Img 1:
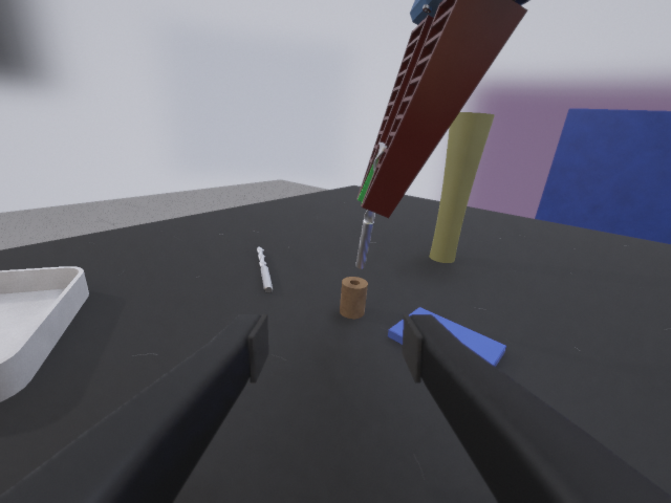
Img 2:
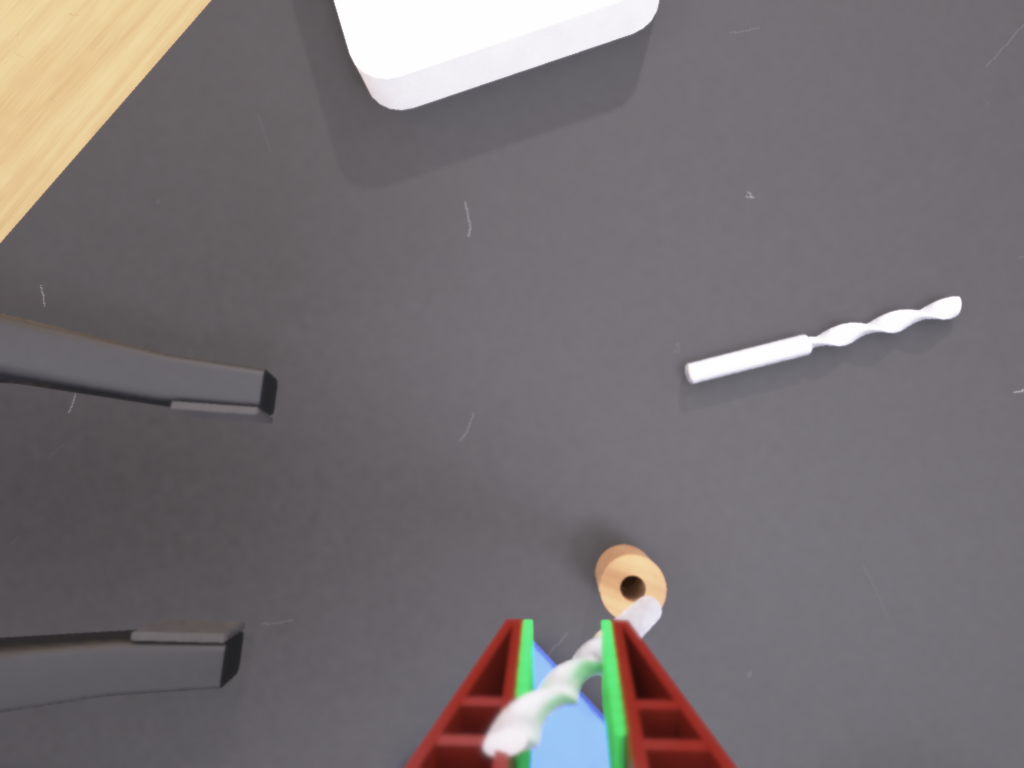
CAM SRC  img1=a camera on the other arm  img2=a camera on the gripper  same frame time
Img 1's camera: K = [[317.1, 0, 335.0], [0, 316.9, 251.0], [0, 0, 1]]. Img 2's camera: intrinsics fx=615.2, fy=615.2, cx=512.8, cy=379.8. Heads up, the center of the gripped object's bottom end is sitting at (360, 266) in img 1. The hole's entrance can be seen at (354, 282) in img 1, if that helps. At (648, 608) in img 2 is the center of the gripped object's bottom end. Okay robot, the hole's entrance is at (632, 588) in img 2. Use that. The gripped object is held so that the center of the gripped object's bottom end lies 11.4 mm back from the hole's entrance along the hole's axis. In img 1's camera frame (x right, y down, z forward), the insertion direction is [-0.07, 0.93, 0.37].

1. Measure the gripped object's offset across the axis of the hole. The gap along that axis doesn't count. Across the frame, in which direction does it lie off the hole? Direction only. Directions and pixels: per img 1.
right

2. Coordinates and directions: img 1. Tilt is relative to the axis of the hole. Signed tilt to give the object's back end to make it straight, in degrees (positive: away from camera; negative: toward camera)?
+20°

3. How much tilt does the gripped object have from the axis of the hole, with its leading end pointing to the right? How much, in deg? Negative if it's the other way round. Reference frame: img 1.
-3

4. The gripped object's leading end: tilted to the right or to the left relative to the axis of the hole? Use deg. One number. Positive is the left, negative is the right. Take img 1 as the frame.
3

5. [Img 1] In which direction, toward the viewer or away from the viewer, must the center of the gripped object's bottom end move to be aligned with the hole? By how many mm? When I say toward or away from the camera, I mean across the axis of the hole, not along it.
Toward, 3 mm
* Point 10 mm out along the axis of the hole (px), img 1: (356, 269)
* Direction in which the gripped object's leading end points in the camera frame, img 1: [-0.08, 0.75, 0.66]
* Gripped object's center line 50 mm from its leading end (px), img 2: (589, 664)
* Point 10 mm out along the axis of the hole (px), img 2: (637, 595)
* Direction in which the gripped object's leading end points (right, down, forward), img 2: [0.41, 0.13, 0.90]
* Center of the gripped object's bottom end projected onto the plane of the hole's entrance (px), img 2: (643, 599)
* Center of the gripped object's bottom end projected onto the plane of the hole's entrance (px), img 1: (358, 280)

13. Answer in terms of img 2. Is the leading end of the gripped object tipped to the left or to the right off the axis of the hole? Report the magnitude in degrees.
Right, 20°

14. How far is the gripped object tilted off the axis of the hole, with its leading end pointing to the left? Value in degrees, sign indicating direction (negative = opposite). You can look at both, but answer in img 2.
-20
